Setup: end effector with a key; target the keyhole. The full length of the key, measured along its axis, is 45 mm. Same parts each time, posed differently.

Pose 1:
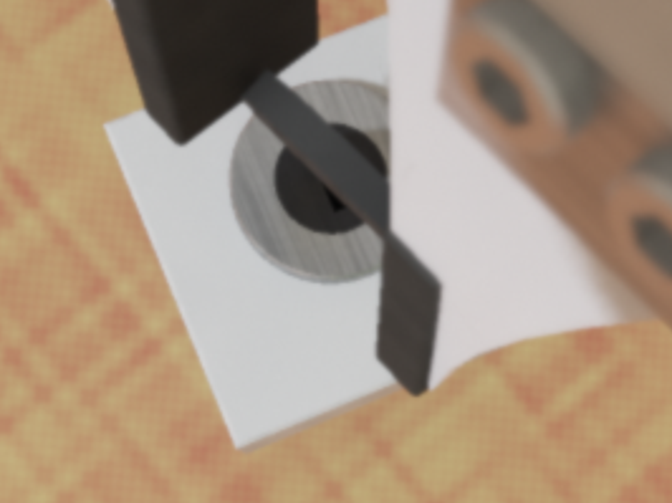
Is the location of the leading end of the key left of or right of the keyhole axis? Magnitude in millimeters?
left, 1 mm
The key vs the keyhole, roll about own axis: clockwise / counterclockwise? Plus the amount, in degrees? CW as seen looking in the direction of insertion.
counterclockwise, 24 degrees
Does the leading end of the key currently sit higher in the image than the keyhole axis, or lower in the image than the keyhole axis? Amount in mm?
higher, 1 mm
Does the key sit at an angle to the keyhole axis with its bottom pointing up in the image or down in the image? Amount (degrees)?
up, 17 degrees
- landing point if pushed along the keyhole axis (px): [320, 171]

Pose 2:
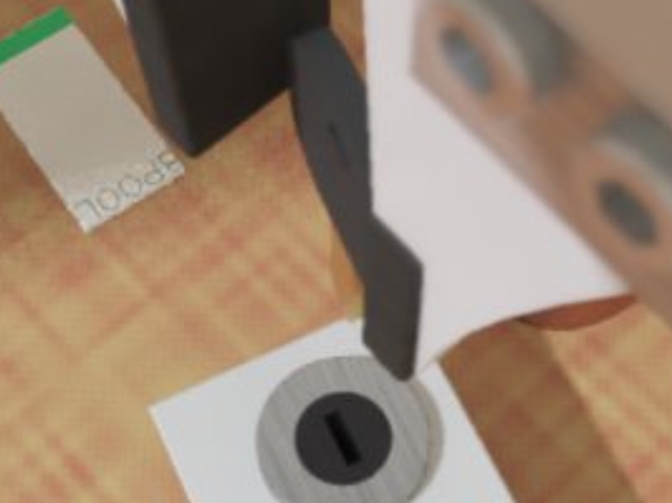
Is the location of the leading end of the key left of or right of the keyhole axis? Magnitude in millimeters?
right, 2 mm
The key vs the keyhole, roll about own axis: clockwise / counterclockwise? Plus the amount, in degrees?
clockwise, 2 degrees
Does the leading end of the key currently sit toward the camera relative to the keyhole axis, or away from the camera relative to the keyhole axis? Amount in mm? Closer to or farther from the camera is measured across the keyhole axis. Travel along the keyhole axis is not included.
away, 6 mm
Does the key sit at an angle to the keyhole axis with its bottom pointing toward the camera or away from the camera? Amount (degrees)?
away, 2 degrees
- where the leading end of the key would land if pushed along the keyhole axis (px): [354, 392]

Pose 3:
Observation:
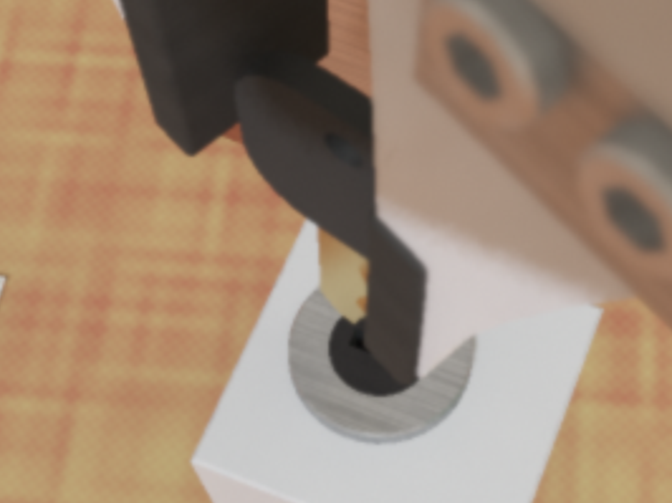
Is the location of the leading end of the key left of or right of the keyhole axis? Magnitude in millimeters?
left, 3 mm
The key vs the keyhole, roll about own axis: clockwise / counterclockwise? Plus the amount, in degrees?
clockwise, 14 degrees
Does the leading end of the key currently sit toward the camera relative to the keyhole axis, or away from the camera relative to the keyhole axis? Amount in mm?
toward, 2 mm
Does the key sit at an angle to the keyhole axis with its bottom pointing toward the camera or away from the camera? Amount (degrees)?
away, 2 degrees
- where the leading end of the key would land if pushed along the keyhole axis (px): [355, 361]

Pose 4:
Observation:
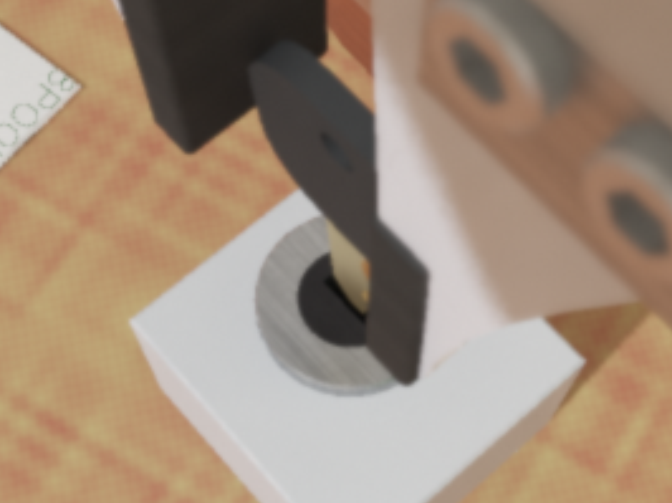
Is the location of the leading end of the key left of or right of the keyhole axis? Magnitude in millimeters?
right, 2 mm
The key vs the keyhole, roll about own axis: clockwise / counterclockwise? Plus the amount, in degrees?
0 degrees
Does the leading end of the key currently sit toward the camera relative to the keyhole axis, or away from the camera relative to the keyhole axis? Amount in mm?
toward, 4 mm
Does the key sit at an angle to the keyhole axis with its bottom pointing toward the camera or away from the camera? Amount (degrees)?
away, 3 degrees
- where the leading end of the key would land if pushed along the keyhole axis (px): [361, 330]

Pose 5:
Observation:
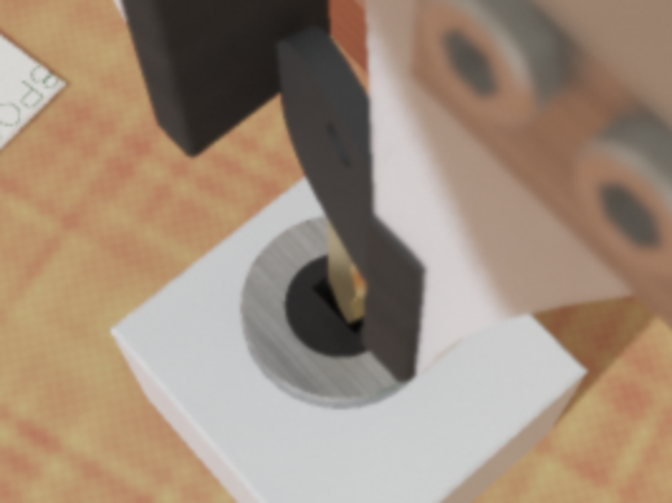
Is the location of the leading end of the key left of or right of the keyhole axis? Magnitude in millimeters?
right, 1 mm
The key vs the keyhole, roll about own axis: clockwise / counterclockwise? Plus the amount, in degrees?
clockwise, 13 degrees
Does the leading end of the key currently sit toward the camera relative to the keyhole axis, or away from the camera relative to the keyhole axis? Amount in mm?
toward, 2 mm
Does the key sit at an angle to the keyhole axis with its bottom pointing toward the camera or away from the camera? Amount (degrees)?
0 degrees
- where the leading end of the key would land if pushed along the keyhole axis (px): [352, 322]

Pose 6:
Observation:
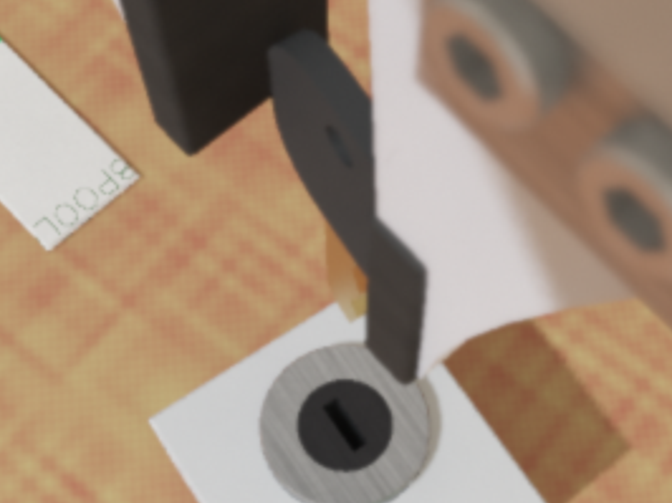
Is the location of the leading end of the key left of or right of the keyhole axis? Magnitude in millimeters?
right, 1 mm
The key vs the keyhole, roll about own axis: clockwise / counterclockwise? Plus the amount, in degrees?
clockwise, 1 degree
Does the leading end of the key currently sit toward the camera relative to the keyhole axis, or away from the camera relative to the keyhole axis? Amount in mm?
away, 5 mm
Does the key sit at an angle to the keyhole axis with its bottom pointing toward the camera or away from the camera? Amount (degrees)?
0 degrees
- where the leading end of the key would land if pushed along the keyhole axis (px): [351, 390]

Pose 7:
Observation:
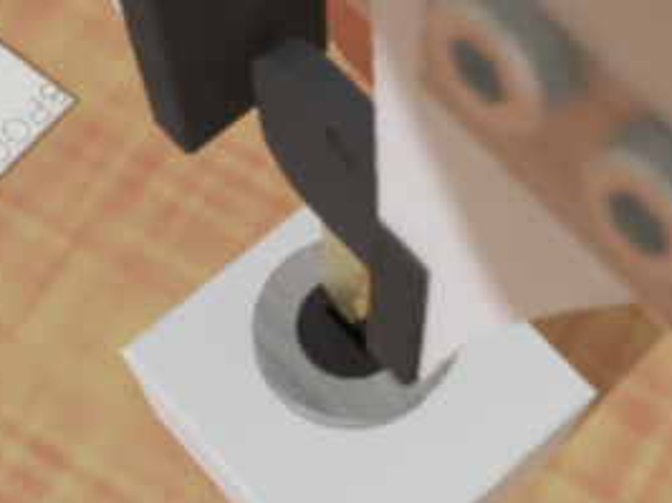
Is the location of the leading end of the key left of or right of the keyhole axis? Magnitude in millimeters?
0 mm
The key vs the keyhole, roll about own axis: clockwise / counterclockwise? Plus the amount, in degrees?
0 degrees
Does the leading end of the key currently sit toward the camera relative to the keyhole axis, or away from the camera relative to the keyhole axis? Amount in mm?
0 mm
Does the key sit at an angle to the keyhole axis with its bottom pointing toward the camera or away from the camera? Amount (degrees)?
0 degrees
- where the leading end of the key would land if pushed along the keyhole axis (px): [352, 325]

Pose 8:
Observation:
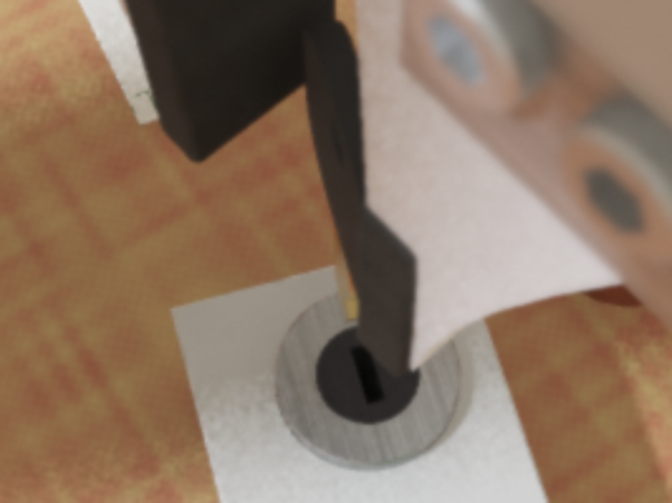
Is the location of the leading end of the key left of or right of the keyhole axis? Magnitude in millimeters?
left, 2 mm
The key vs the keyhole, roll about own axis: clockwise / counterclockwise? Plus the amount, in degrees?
clockwise, 1 degree
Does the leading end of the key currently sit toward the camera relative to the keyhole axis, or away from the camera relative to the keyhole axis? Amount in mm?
away, 2 mm
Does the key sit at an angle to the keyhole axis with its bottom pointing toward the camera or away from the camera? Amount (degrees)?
0 degrees
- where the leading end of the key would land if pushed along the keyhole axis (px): [351, 357]
